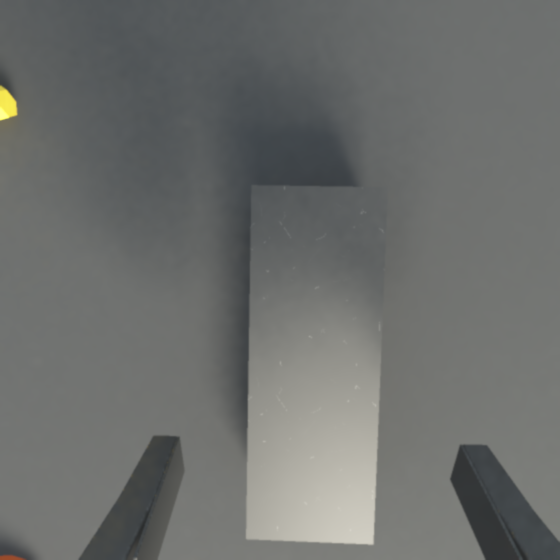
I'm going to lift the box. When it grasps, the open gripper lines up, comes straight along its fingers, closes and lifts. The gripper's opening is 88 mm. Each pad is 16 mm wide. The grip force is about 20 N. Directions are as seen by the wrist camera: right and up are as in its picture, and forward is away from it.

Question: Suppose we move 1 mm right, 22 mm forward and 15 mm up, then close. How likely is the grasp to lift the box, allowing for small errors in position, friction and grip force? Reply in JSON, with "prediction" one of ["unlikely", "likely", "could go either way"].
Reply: {"prediction": "could go either way"}

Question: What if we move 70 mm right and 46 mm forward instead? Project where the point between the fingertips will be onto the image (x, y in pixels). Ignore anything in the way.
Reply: (461, 407)

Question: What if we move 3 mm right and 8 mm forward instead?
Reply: (324, 446)
